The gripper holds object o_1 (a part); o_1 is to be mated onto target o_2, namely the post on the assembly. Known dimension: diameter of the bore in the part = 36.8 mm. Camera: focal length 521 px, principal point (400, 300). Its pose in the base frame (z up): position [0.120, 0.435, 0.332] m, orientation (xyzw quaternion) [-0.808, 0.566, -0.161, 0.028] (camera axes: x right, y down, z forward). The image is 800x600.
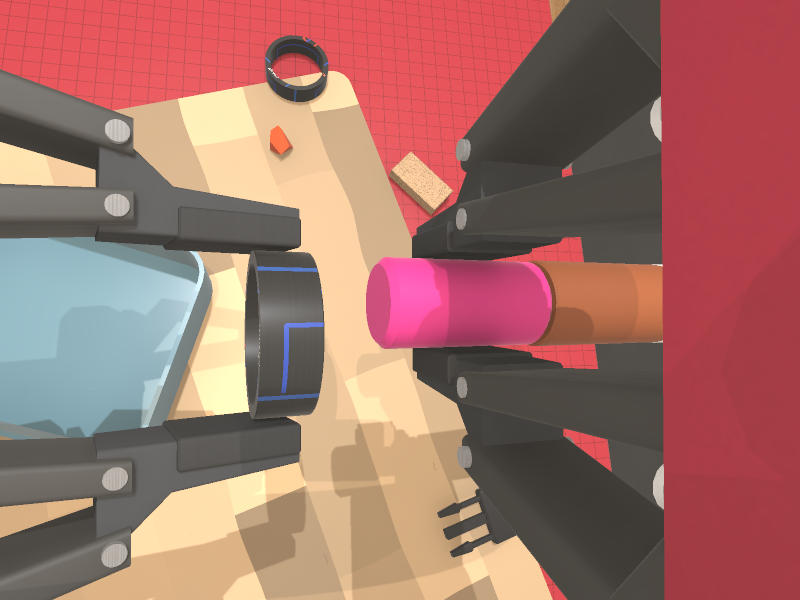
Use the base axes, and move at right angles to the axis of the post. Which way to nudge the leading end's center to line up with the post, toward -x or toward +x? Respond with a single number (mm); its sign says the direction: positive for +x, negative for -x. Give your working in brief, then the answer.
Move toward the bottom of the picture ≈ -7.9 mm, along [-0.91, -0.36, -0.19]
Move further from the camera ≈ -5.8 mm, along [0.13, 0.19, -0.97]
x: -7.9 × -0.91 + -5.8 × 0.13 = 6.4 mm
Answer: 6.4
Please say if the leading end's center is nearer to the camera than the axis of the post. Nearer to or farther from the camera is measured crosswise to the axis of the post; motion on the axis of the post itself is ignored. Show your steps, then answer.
Leading end at (306, 332), post at (377, 303)
Gap along the axis ≈ 18.0 mm
Pushed straight on, it lands at (370, 331)
Its miss has a component of 6.7 px further from the camera
Scale that way ≈ 1.14 px/mm
Offset = 6.7 / 1.14 = 5.9 mm
Answer: No
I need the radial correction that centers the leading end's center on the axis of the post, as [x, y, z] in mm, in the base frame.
[6.4, 1.7, 7.2]
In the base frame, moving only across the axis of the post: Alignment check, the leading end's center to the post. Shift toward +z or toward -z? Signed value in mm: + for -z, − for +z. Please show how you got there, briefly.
Move toward the bottom of the picture ≈ -7.9 mm, along [-0.91, -0.36, -0.19]
Move further from the camera ≈ -5.8 mm, along [0.13, 0.19, -0.97]
z: -7.9 × -0.19 + -5.8 × -0.97 = 7.1 mm
Answer: -7.1
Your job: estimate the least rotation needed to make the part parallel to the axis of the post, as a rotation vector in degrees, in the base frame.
[0, 0, 0]
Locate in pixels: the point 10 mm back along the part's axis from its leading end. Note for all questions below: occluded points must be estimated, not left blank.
(268, 333)
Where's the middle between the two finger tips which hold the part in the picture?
(285, 333)
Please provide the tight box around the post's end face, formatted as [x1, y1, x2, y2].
[365, 263, 390, 341]
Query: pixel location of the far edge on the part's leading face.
(293, 331)
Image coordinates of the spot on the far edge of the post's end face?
(365, 304)
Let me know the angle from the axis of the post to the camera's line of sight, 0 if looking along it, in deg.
71
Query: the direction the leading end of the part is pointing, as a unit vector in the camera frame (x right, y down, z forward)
[0.93, 0.00, 0.36]
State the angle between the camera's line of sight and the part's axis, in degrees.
79
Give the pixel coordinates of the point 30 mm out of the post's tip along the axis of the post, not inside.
(263, 302)
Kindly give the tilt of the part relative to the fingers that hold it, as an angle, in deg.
11
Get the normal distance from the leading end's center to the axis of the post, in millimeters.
9.8
